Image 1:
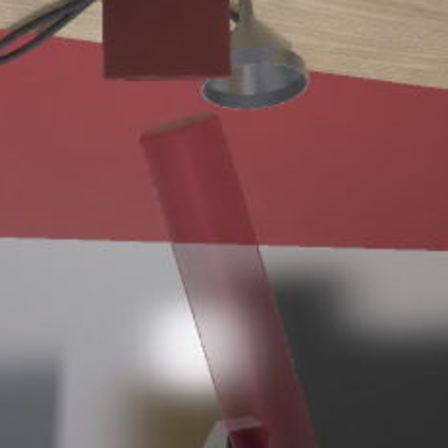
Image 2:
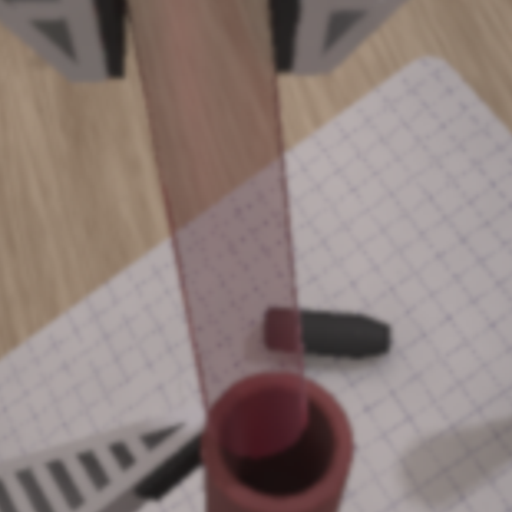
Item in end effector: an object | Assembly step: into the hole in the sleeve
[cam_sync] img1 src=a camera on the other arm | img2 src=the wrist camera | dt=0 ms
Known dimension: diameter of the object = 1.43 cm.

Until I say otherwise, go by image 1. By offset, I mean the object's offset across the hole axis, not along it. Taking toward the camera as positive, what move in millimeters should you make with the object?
-2.8 mm

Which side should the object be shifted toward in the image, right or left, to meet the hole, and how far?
Left, 1.6 mm

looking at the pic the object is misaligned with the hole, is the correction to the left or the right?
to the left

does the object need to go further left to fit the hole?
yes

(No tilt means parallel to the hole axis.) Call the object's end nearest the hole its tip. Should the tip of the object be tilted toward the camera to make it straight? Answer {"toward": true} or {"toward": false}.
{"toward": false}

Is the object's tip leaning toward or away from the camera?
It's leaning toward the camera.

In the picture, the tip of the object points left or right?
left

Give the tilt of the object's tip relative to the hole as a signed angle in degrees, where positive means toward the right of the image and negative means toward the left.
-15°
